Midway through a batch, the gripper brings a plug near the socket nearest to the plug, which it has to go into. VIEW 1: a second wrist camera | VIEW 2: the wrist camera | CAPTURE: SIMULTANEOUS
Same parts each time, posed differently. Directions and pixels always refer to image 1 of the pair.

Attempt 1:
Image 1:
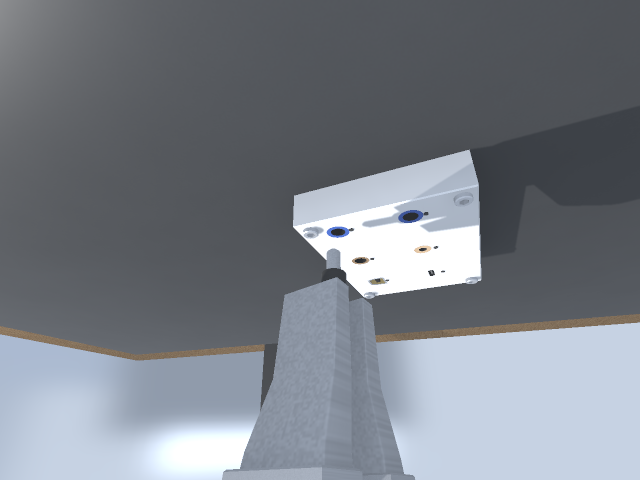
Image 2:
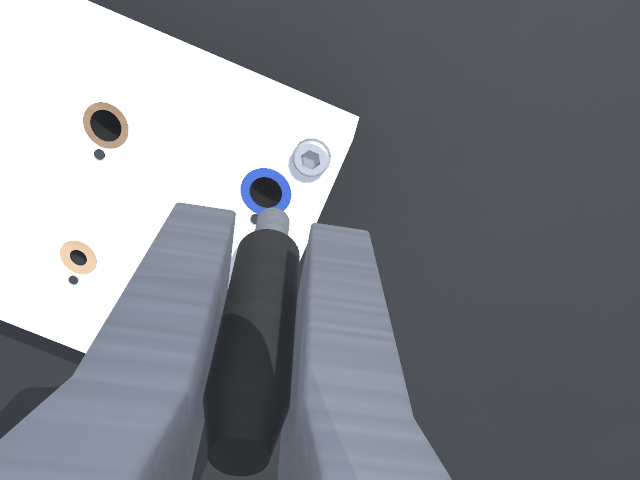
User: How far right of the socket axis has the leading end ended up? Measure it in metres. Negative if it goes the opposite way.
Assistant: -0.002
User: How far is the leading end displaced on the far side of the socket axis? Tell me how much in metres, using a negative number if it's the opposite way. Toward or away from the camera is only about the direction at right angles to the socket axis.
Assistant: -0.003
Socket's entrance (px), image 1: (338, 232)

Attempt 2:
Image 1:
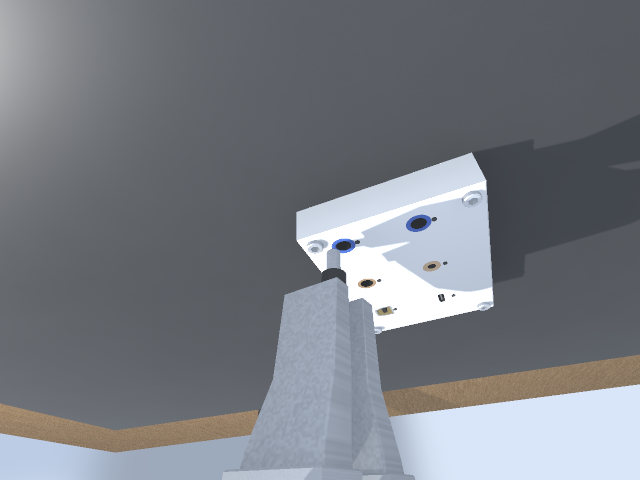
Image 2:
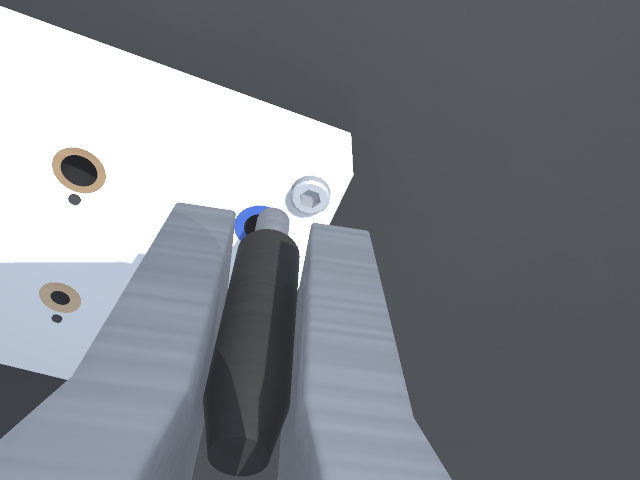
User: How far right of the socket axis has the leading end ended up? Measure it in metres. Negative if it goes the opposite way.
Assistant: -0.004
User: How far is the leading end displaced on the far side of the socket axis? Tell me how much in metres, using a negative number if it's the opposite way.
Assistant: 0.000
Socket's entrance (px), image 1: (343, 245)
